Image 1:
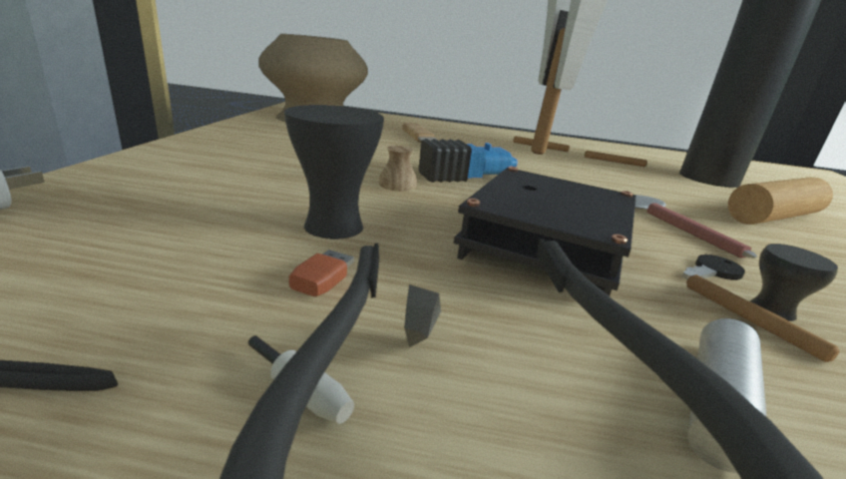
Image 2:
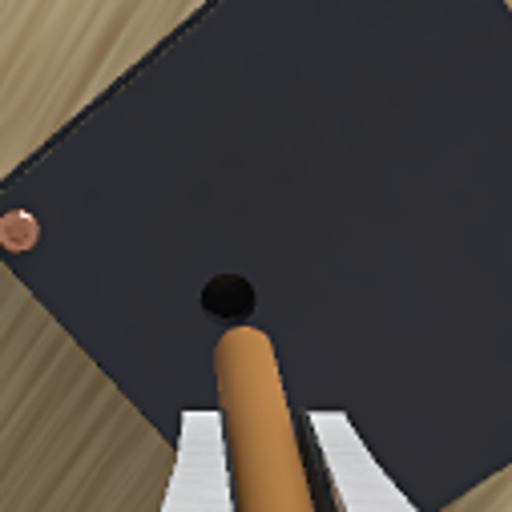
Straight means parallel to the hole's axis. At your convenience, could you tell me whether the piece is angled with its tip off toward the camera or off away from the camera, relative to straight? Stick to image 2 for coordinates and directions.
Away
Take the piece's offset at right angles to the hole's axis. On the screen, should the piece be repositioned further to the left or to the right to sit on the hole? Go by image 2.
It should be repositioned further to the left.
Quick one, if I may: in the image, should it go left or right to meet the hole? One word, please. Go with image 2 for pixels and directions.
left
